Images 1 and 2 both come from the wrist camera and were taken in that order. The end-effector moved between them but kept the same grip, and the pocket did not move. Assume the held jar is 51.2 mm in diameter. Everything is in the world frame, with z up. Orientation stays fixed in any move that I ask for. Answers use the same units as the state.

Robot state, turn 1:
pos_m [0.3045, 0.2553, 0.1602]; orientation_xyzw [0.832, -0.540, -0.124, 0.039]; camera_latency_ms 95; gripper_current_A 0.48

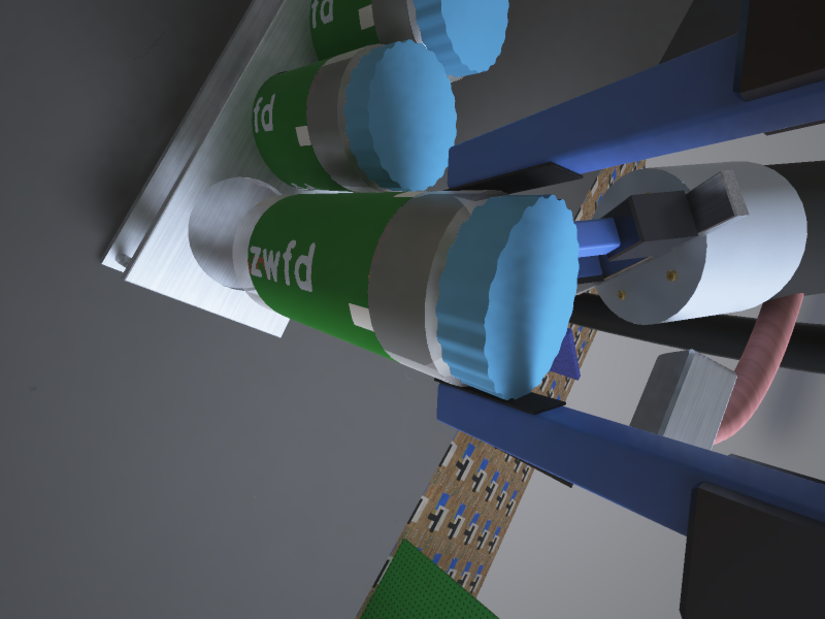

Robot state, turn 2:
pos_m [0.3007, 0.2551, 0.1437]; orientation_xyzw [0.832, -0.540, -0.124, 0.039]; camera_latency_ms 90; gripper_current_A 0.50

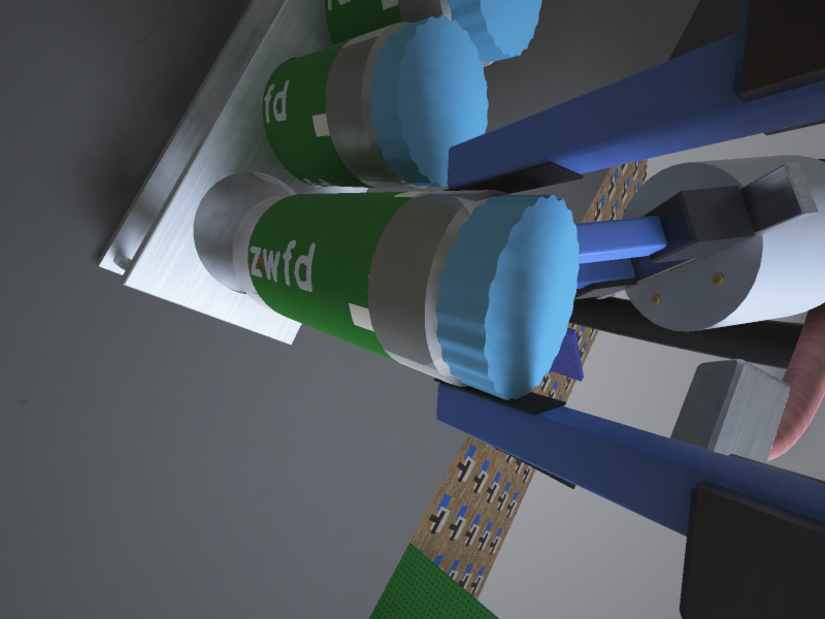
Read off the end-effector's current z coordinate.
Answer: 0.1437 m
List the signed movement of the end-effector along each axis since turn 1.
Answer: [-0.0038, -0.0002, -0.0165]
